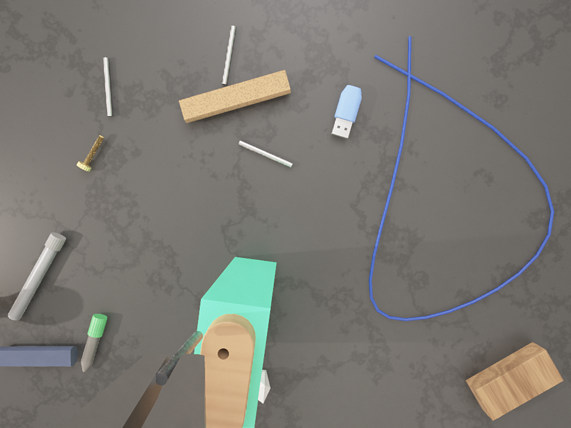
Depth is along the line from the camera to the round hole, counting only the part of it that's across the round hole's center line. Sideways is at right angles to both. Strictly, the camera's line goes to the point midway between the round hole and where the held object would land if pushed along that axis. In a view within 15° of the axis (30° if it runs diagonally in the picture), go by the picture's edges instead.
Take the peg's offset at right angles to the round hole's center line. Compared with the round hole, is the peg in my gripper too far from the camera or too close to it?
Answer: It's too close to the camera.

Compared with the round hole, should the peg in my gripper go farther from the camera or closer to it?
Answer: It should go farther from the camera.

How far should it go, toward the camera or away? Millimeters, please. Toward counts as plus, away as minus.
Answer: -3.8 mm

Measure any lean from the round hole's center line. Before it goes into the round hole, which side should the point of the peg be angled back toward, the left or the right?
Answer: It should be angled back toward the left.

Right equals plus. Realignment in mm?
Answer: 12.4 mm
